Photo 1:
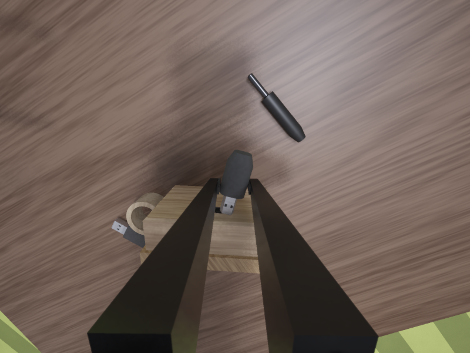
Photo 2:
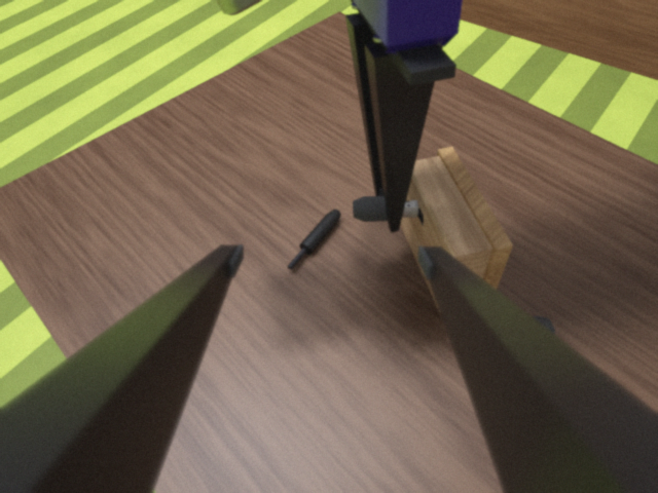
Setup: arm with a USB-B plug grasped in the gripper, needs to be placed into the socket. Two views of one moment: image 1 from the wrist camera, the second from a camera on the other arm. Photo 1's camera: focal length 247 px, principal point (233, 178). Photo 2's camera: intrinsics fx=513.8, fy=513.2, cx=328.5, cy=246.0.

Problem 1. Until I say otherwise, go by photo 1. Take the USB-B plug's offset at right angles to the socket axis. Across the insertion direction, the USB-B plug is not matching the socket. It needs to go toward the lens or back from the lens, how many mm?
Back from the lens, 3.9 mm.
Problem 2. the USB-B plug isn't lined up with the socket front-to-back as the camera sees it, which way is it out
forward, toward the camera
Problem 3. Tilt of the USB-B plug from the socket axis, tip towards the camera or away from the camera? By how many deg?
3° away
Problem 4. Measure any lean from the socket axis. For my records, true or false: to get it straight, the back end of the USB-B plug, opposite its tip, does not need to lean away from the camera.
False
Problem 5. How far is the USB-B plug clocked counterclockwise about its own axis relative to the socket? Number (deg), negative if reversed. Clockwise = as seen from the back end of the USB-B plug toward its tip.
+5
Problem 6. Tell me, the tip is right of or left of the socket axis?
Right
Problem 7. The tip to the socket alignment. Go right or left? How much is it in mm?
3.0 mm left
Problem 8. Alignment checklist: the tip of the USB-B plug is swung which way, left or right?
left
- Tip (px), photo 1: (226, 211)
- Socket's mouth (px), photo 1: (221, 210)
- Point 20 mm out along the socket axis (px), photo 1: (221, 179)
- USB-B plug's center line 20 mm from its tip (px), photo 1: (235, 181)
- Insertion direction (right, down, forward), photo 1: [-0.01, 0.95, 0.32]
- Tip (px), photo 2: (417, 208)
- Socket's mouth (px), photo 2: (420, 216)
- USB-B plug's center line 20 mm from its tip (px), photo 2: (383, 208)
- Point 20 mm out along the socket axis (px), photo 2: (388, 223)
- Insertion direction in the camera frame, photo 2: [0.97, -0.22, 0.12]
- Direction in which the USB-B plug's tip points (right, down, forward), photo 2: [1.00, -0.01, -0.02]
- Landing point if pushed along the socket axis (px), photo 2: (419, 207)
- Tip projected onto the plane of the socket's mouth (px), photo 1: (226, 213)
